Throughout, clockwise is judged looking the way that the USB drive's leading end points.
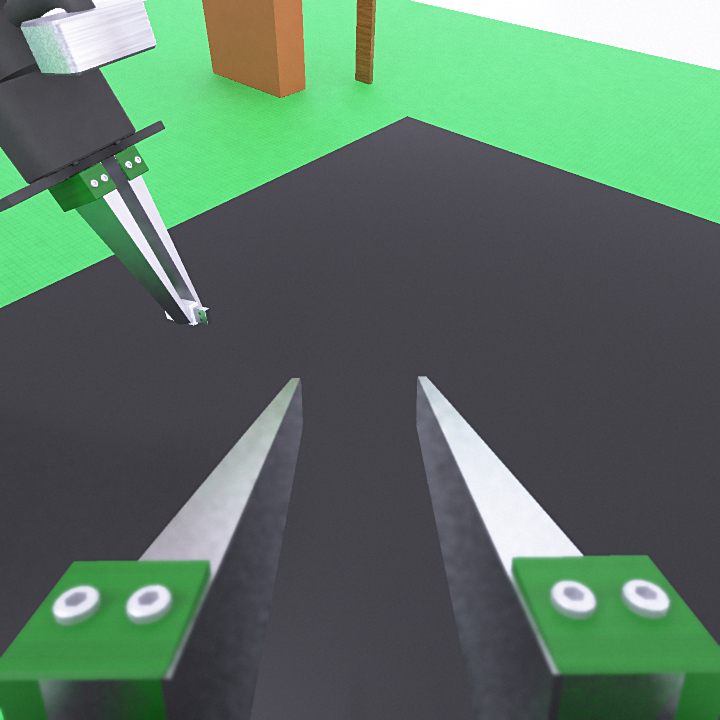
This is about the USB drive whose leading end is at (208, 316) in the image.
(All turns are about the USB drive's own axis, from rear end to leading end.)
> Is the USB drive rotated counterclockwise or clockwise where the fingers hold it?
counterclockwise
